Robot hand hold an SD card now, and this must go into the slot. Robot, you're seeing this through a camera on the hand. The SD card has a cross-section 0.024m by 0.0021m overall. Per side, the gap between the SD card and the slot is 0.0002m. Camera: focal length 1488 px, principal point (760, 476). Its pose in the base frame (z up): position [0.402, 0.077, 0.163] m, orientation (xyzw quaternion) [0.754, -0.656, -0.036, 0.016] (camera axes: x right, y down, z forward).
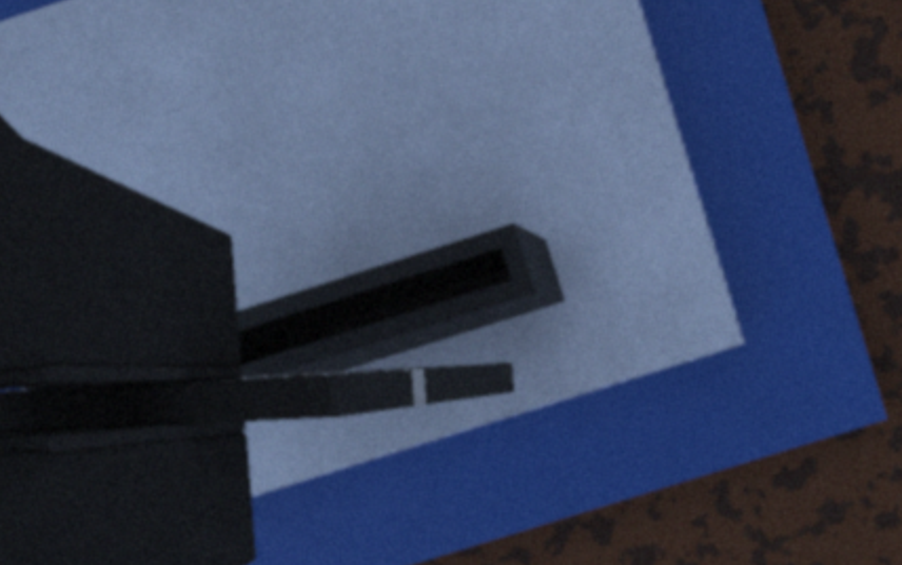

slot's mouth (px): (354, 311)
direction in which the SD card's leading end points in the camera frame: [0.11, -0.10, 0.99]
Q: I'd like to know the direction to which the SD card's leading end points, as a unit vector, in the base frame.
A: [0.03, -0.08, -1.00]
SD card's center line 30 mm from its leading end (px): (126, 405)
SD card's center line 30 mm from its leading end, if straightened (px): (171, 391)
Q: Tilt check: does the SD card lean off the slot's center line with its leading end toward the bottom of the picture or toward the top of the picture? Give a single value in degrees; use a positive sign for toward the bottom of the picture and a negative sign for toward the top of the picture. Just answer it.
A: -2
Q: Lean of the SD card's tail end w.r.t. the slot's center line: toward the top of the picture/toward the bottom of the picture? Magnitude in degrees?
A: down, 2°
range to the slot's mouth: 11.8 cm
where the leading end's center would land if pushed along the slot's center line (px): (380, 384)
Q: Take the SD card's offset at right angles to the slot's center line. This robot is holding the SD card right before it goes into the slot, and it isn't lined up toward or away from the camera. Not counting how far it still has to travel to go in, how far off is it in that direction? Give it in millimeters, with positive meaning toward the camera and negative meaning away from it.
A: +2 mm
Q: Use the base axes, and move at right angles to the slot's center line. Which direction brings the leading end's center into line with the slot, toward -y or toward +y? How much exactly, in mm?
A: +y, 3 mm
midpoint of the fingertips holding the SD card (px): (149, 403)
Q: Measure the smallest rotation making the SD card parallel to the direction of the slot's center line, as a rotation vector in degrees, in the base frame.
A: [4, 2, 0]
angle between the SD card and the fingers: 5°
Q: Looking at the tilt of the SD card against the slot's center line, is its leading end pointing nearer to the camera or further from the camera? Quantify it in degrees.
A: nearer, 5°
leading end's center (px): (350, 385)
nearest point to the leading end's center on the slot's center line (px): (322, 307)
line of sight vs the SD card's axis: 22°
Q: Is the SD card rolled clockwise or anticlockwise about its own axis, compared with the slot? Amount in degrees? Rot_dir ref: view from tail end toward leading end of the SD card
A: clockwise, 14°
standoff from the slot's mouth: 7 mm
